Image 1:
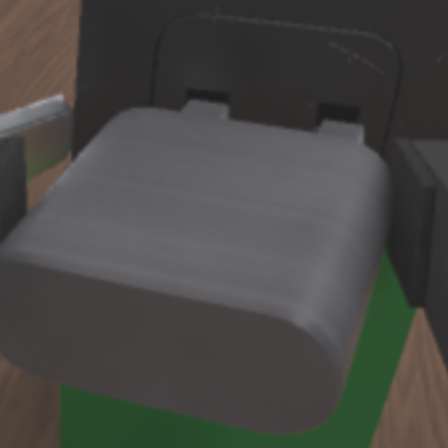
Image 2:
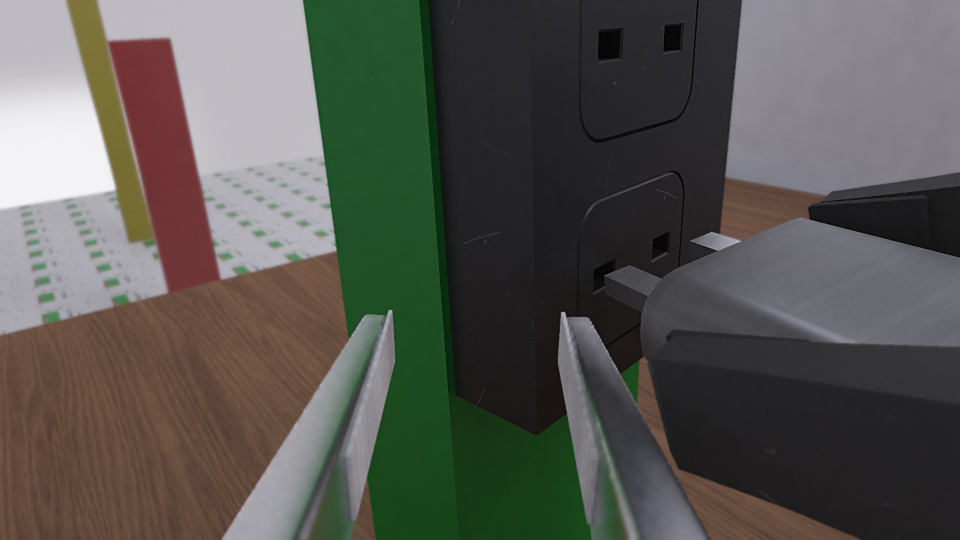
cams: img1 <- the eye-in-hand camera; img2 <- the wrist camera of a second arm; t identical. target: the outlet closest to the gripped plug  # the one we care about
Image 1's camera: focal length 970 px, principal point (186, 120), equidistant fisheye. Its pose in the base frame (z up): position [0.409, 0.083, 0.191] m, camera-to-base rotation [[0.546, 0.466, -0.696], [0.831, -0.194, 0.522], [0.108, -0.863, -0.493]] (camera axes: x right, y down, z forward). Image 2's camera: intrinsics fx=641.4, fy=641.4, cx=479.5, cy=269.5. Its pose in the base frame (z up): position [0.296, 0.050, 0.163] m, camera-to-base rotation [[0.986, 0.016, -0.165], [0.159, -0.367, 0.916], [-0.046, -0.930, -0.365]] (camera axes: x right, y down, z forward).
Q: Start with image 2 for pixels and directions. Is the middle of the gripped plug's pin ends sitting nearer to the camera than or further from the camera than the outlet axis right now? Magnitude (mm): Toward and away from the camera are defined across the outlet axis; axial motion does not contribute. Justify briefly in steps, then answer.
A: Image 2: tip at (658, 261), outlet at (634, 260)
Image 1: tip at (275, 122), outlet at (272, 111)
Let g be the gap along the axis, d the offset away from image 2's camera, and s the offset downward in image 2
s ≈ -1.0 mm
In image 2 it looks 4.6 mm out along the axis: 0.88 g + 0.47 d = 4.6
In image 1 it looks 0.4 mm across the axis (right is positive): 0.79 d - 0.61 s = 0.4
Solving: g = 5.4 mm, d = -0.3 mm
Answer: 0.3 mm nearer
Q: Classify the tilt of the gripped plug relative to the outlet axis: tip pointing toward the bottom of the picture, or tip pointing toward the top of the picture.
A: Up
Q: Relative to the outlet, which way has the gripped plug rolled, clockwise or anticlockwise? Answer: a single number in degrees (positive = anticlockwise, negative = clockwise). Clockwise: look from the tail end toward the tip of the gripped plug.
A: 6
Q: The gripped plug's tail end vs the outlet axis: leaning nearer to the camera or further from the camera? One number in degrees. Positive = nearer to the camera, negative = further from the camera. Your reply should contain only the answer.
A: 17
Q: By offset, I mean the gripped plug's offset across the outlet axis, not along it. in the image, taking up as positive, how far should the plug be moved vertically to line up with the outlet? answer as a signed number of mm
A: -1.0 mm
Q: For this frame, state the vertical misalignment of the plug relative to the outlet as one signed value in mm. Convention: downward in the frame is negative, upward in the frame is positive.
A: +1.0 mm
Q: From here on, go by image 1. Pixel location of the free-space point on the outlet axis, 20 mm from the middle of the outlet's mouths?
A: (279, 177)
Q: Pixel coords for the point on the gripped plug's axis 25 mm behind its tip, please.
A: (231, 201)
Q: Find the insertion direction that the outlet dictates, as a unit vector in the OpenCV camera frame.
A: [0.02, -0.49, 0.87]
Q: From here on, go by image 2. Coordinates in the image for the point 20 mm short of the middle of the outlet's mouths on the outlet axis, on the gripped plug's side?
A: (729, 283)
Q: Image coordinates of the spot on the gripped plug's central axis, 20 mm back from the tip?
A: (739, 293)
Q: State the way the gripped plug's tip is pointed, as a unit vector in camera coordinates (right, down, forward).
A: [-0.48, -0.29, 0.83]
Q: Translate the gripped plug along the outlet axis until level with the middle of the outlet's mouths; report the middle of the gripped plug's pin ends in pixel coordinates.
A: (634, 255)
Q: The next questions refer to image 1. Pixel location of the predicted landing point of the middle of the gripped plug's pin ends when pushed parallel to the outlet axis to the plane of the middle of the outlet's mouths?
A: (273, 105)
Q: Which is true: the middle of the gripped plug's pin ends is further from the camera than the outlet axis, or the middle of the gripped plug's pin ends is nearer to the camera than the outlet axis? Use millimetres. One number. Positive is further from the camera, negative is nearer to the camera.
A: -1.0
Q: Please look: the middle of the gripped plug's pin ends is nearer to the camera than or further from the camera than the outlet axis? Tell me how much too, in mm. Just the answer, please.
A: 1.0 mm nearer
